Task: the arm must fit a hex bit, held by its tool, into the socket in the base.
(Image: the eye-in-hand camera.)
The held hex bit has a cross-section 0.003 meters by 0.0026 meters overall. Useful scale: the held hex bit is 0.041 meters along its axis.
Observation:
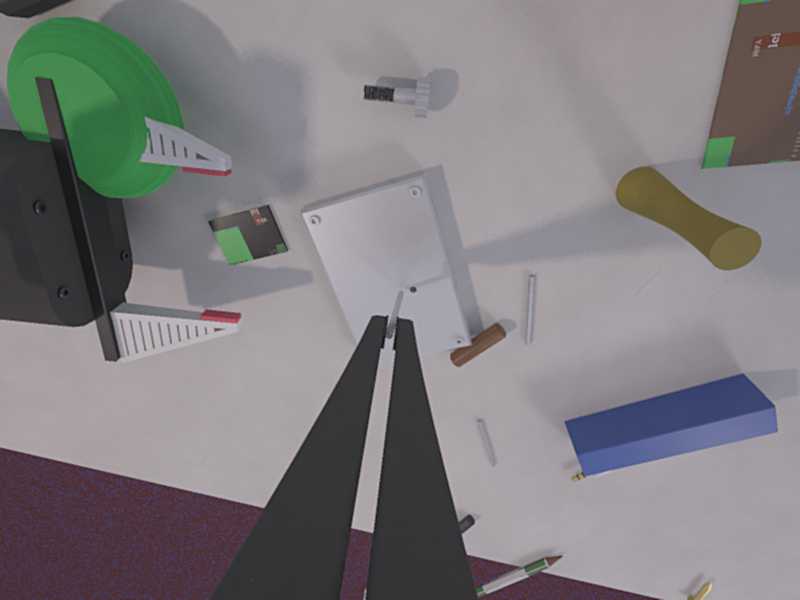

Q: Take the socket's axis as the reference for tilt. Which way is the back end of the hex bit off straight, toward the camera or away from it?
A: Toward the camera, by 4.1°.
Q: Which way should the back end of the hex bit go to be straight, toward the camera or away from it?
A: Away from the camera, by 4.1°.
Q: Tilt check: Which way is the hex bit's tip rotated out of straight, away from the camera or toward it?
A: The tip is rotated 4.1° away from the camera.
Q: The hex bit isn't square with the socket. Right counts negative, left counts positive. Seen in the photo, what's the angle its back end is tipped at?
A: 3.1°
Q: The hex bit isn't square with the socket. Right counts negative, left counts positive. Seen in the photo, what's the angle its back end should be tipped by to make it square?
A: -3.1°
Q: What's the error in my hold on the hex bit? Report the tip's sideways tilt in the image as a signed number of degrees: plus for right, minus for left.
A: 3.1°
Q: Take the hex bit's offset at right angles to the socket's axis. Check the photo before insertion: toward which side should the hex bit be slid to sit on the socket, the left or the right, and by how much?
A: The right, 5.5 mm
